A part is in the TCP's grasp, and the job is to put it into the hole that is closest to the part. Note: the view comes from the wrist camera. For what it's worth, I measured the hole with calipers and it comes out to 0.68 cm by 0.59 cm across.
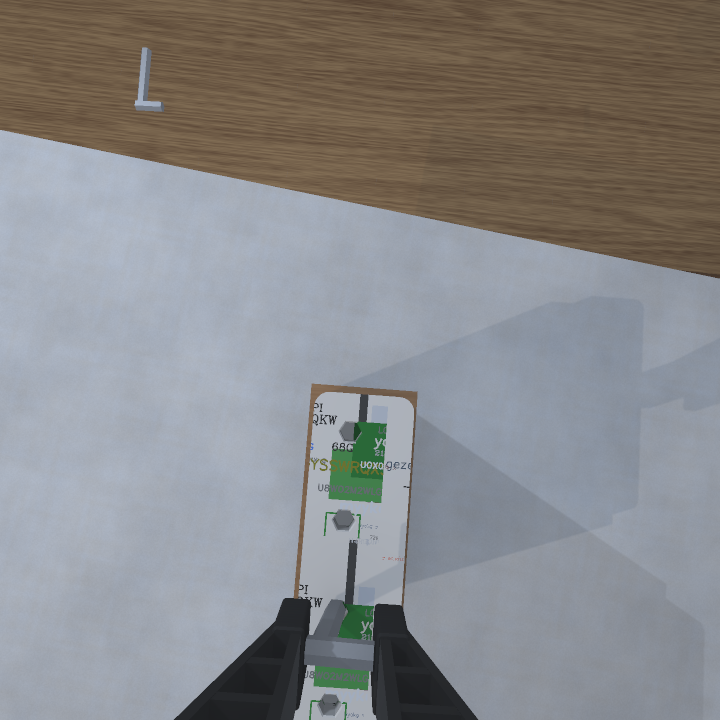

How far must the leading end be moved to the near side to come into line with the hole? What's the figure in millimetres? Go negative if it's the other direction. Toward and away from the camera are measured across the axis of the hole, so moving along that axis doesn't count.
-1.5
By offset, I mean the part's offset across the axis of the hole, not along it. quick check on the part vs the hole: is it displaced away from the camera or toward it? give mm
toward the camera, 1.5 mm
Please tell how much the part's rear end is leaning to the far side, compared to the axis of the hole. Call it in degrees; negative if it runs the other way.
-8
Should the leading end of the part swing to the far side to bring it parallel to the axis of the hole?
No
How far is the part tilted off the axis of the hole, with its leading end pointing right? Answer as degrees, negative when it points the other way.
5
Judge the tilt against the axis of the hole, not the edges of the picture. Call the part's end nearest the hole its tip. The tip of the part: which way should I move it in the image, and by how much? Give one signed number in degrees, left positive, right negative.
5°
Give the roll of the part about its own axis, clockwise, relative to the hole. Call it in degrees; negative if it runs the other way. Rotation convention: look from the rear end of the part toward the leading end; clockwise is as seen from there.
-1
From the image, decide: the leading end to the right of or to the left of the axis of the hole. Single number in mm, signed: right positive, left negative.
-0.4
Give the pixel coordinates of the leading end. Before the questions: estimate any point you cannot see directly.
[335, 608]
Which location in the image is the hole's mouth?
[337, 611]
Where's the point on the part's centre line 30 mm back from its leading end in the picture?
[322, 642]
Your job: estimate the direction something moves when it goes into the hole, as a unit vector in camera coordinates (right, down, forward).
[-0.02, 0.08, 1.00]
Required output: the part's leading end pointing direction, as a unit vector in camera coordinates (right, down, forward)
[0.06, 0.22, 0.97]
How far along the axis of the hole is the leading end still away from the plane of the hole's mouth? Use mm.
1.6 mm
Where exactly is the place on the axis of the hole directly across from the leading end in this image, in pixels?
[336, 614]
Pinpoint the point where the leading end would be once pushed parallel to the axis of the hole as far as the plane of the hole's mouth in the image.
[336, 606]
